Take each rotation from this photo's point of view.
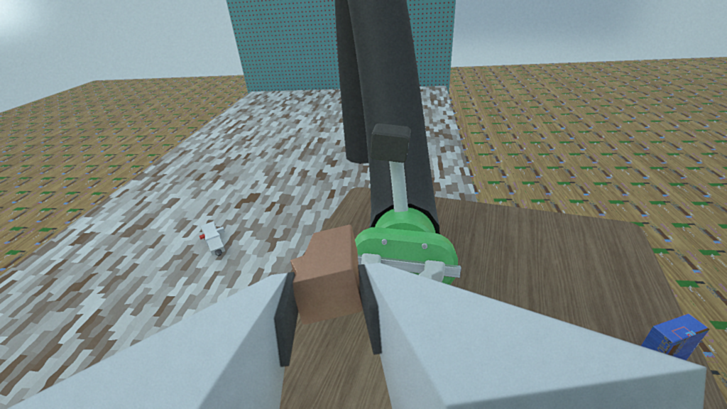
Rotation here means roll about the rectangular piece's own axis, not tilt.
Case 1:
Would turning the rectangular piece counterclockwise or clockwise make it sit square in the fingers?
Clockwise
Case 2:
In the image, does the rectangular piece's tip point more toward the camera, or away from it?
Away
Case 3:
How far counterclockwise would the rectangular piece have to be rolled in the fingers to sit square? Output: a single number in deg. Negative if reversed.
-8
